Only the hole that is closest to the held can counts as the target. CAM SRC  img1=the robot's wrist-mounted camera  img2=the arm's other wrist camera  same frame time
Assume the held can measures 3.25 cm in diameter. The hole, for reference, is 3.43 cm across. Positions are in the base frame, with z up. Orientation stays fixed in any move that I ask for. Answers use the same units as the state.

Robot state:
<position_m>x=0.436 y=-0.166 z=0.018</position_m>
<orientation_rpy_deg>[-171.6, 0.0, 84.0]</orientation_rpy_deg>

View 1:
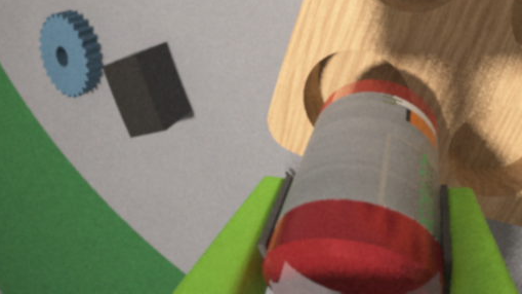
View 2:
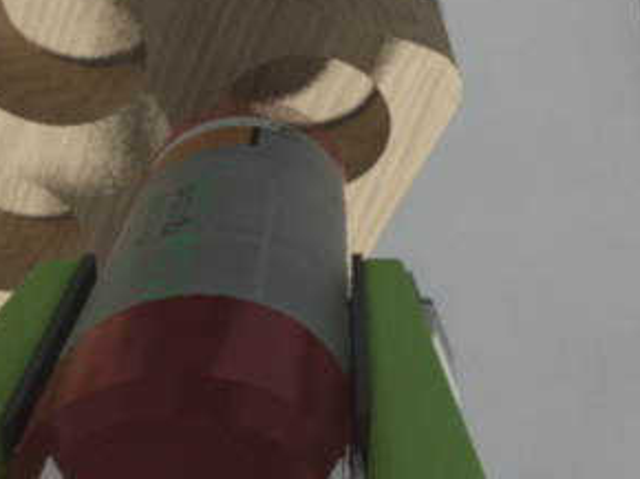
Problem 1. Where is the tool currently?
x=0.436 y=-0.166 z=0.018
